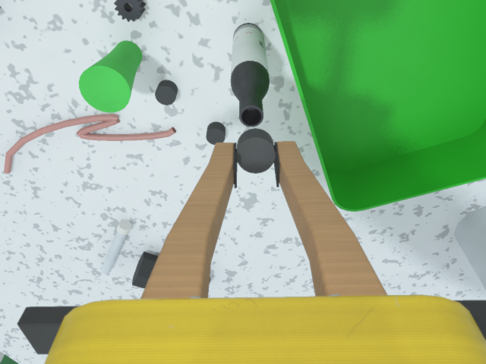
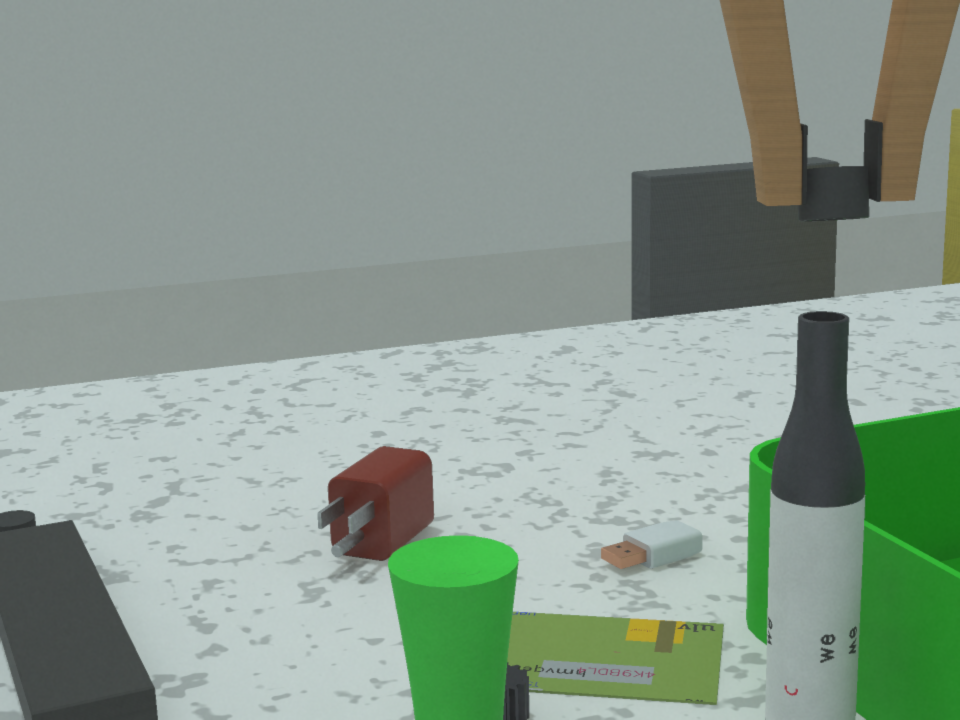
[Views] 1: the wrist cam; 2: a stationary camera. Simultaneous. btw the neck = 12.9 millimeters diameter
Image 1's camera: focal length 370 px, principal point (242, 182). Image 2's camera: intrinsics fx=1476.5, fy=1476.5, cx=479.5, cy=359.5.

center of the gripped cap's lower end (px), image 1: (255, 145)
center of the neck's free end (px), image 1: (251, 116)
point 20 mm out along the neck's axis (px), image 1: (252, 137)
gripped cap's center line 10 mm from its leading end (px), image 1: (255, 153)
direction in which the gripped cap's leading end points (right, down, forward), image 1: [0.01, -0.45, 0.89]
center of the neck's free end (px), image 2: (823, 316)
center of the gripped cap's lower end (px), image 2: (833, 219)
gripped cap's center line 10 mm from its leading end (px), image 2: (832, 179)
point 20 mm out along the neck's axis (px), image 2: (826, 239)
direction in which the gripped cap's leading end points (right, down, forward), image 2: [0.05, 1.00, 0.06]
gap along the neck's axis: 25 mm
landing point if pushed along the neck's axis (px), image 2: (830, 317)
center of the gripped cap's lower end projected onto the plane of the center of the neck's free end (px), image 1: (254, 119)

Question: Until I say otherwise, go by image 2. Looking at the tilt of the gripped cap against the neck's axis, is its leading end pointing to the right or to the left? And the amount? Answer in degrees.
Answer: right, 3.8°

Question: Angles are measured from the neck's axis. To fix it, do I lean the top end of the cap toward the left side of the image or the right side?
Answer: Right side

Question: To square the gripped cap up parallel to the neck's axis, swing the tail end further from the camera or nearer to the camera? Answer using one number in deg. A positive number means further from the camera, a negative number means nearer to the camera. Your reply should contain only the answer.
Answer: -11.5

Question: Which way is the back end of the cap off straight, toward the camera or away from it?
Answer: Away from the camera, by 11.5°.

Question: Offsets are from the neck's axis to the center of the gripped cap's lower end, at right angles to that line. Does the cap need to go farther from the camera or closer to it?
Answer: Farther from the camera, by 1 mm.

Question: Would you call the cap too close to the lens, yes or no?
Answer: Yes

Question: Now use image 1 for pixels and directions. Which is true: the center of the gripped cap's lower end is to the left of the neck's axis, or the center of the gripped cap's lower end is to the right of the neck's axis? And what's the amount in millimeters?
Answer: right, 1 mm

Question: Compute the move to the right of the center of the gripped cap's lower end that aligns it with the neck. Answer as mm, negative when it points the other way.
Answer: -1
